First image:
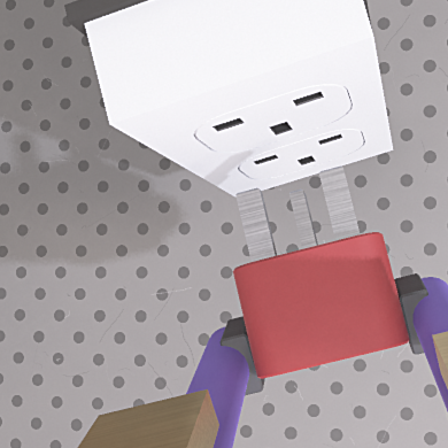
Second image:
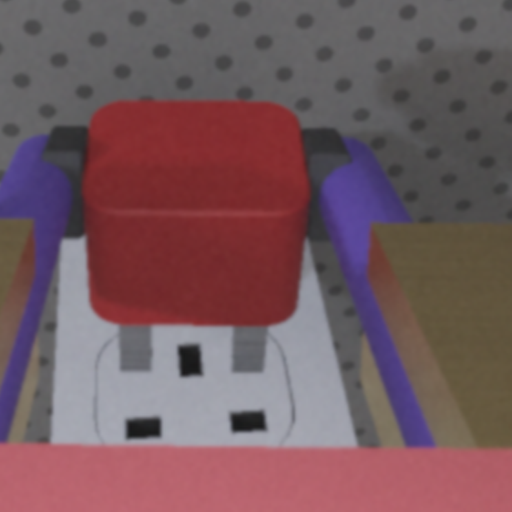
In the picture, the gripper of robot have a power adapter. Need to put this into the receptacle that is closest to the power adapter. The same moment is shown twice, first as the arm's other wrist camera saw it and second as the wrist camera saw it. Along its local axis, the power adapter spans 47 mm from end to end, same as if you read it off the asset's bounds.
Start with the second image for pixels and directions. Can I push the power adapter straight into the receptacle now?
Not yet. Twist the power adapter 4 degrees counterclockwise, as seen from its rear end. Then slide it straight in.
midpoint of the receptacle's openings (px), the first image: (275,121)
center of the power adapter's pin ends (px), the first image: (294,187)
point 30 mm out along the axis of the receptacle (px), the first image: (304,226)
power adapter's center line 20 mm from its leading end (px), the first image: (311,259)
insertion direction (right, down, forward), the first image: [-0.26, -0.96, 0.10]
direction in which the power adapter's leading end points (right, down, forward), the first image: [-0.24, -0.97, 0.10]
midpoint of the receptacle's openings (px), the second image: (192,387)
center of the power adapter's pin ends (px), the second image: (191,328)
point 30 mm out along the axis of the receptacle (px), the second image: (190,291)
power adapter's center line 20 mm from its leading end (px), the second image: (193,259)
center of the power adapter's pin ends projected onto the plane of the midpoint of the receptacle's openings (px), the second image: (192,387)
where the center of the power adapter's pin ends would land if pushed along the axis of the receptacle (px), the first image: (275,121)
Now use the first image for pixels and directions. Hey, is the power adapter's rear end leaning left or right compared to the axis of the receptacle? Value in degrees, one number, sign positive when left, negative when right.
2
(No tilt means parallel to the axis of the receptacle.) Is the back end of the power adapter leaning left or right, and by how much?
Left, 2°
